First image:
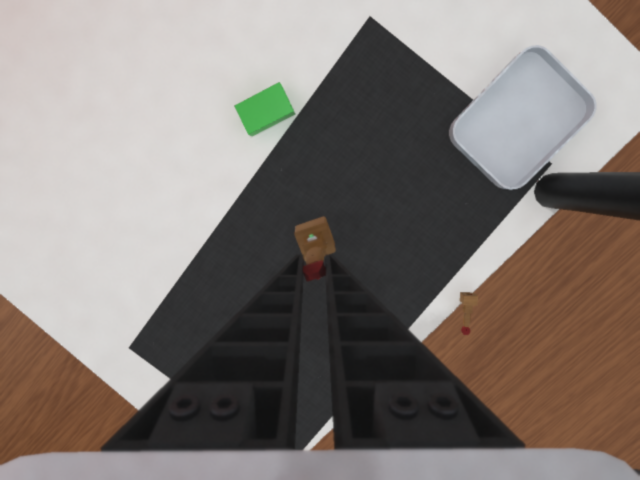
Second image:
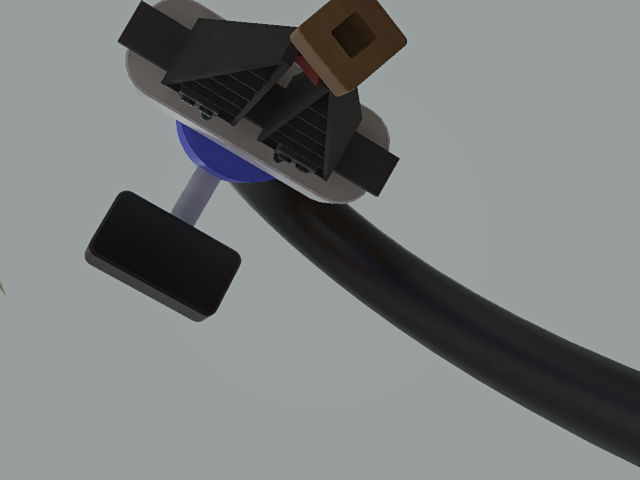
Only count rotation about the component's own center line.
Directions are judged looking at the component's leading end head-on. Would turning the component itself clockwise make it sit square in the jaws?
no
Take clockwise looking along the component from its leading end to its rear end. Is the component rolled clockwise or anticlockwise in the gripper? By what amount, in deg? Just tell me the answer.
clockwise, 20 degrees
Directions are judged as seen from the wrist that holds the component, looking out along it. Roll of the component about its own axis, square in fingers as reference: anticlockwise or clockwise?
anticlockwise
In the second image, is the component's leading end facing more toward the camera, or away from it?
toward
